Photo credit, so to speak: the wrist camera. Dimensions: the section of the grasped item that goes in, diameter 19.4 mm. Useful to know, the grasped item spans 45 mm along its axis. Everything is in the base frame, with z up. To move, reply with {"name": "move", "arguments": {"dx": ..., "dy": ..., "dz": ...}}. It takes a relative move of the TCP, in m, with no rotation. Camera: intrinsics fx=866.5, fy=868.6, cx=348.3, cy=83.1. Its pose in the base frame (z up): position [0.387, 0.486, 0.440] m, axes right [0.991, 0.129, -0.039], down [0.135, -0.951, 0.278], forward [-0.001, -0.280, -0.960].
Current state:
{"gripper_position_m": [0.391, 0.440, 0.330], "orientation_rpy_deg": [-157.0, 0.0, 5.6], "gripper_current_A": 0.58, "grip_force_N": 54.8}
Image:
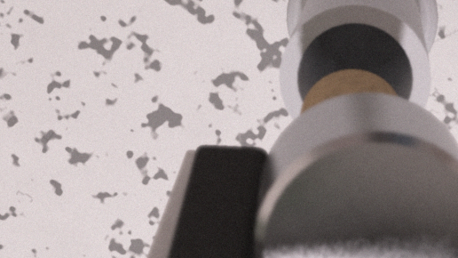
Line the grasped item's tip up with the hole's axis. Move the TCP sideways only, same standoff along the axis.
{"name": "move", "arguments": {"dx": 0.000, "dy": 0.003, "dz": 0.000}}
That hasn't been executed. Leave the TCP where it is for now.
{"name": "move", "arguments": {"dx": 0.000, "dy": 0.000, "dz": 0.000}}
